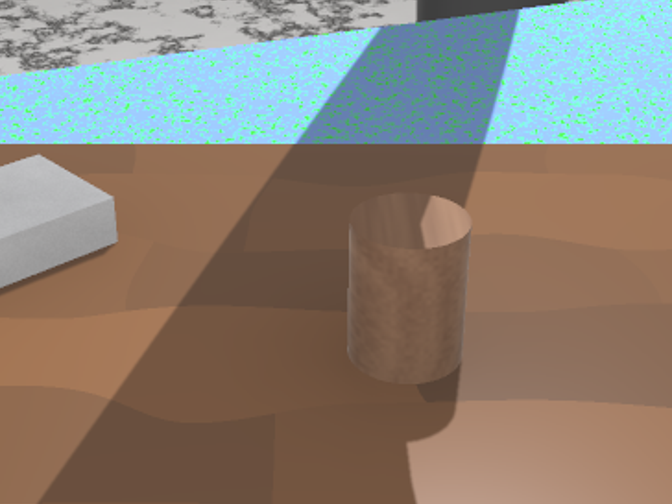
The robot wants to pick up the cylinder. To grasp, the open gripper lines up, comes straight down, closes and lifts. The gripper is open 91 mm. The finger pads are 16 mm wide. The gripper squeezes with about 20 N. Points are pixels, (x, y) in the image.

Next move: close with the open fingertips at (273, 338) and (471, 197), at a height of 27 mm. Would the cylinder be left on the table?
No.
